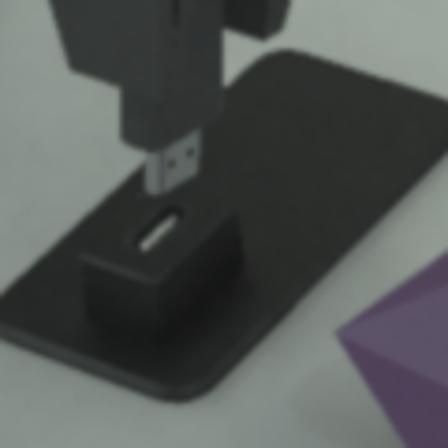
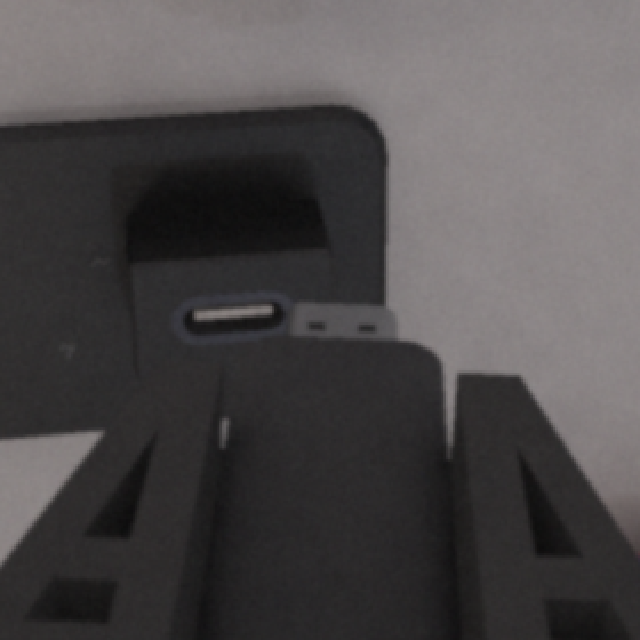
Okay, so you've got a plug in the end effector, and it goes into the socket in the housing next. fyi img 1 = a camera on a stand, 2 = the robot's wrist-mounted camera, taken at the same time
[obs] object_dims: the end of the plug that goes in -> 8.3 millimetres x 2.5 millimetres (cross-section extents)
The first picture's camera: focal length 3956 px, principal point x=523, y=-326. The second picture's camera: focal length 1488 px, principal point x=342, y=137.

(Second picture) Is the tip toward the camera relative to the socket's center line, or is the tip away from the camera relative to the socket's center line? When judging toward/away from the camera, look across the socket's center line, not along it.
toward
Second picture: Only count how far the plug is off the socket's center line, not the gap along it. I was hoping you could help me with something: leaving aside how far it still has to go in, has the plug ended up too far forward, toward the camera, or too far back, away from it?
forward
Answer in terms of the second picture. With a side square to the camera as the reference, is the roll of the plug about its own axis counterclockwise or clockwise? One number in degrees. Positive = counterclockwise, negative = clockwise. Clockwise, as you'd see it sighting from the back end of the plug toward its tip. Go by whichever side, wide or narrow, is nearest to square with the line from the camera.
0
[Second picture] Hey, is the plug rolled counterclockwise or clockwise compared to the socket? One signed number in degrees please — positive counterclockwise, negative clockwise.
-2
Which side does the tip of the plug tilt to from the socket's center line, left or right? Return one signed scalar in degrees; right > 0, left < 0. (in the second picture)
+10
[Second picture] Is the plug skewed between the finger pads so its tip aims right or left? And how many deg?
0 degrees
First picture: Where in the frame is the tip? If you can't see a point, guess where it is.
x=172, y=180
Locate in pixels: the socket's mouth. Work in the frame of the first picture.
x=158, y=227
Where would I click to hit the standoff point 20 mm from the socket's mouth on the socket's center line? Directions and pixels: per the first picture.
x=142, y=91
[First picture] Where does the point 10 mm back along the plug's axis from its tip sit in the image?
x=172, y=103
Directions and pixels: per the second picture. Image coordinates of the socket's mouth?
x=234, y=317
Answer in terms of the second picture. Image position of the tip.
x=342, y=316
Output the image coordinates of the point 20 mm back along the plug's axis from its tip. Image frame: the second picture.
x=334, y=492
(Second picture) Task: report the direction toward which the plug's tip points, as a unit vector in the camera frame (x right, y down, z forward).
[0.02, -0.45, 0.89]
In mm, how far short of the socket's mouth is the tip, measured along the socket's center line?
14.9 mm
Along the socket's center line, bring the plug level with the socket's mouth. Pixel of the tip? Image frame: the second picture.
x=315, y=221
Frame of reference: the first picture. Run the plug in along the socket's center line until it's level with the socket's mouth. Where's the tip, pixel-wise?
x=184, y=282
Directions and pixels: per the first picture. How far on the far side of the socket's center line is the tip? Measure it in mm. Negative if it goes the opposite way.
-11.1
